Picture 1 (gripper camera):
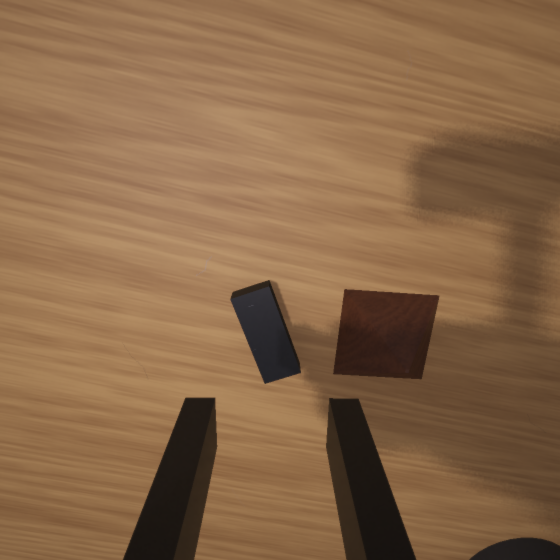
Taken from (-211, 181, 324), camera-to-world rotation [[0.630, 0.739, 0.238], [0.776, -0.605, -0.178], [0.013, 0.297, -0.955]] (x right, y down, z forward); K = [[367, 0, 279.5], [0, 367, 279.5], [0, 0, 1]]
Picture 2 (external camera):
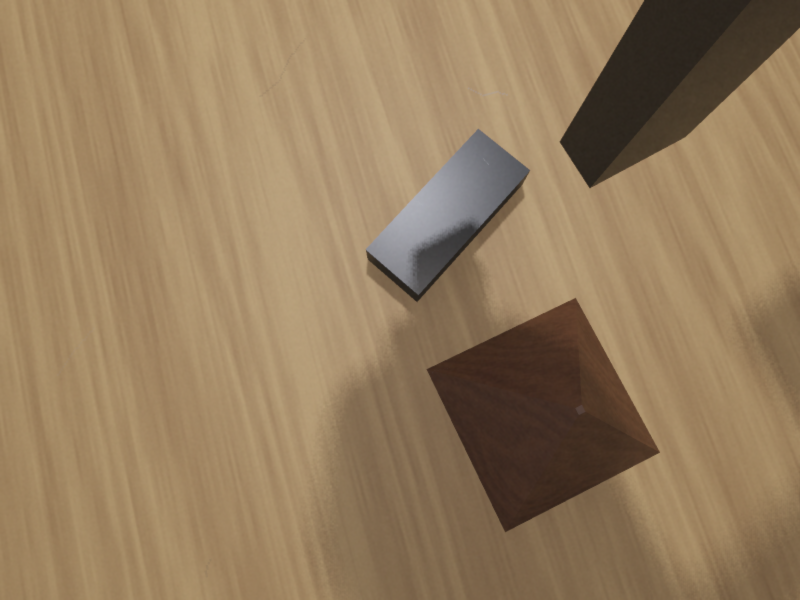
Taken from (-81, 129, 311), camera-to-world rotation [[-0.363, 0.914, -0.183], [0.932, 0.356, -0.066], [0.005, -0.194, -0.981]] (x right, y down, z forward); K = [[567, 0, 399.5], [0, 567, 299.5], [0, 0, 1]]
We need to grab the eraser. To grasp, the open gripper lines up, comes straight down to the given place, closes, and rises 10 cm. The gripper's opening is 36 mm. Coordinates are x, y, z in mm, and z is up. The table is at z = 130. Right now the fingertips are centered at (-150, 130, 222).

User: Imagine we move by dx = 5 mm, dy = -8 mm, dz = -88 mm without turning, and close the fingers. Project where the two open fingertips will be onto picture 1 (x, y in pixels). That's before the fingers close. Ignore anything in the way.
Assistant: (235, 330) and (298, 330)

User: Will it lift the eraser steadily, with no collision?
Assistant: Yes.
